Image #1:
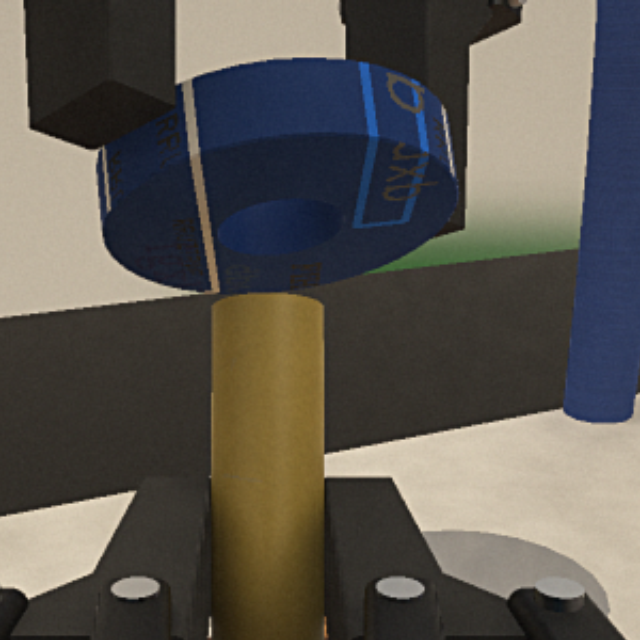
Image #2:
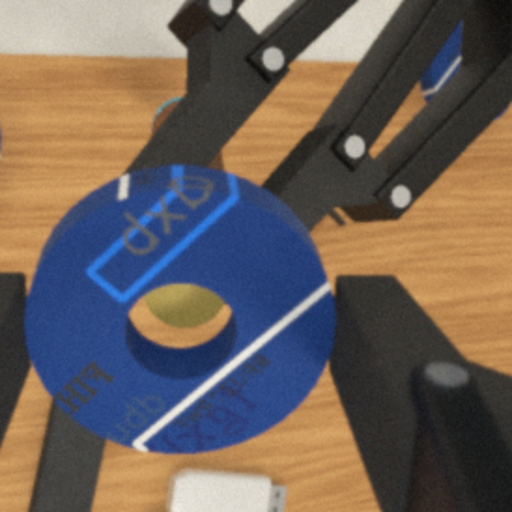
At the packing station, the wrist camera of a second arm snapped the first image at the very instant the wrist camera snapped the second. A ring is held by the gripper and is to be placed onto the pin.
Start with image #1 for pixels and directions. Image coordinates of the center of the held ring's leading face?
(280, 228)
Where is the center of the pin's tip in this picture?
(267, 308)
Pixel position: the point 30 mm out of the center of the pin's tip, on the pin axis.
(267, 90)
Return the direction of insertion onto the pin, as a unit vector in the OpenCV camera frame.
[0.00, 1.00, -0.06]
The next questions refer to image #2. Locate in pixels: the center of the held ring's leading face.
(179, 302)
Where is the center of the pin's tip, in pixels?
(185, 288)
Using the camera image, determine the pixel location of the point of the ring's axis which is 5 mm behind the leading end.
(180, 318)
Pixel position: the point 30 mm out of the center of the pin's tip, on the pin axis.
(185, 363)
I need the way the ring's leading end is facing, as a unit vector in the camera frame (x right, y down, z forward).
[-0.03, -0.49, 0.87]
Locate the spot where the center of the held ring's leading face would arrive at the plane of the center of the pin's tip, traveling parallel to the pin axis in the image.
(180, 280)
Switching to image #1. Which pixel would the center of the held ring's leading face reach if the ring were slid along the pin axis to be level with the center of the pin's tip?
(281, 307)
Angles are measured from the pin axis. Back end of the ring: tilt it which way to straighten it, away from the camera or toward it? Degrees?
Toward the camera, 5°
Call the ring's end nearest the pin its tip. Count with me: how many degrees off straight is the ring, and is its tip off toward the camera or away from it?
5 degrees, toward the camera.
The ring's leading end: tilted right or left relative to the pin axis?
Right
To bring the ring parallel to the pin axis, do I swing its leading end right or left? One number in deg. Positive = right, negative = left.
-6
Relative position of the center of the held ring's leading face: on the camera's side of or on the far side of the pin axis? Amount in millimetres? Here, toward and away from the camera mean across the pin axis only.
0.5 mm to the camera's side
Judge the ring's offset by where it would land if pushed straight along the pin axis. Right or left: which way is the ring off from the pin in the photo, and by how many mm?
Right, 1.8 mm
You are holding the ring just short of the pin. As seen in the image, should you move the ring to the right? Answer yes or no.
No
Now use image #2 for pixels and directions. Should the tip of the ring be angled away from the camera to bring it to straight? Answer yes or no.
yes
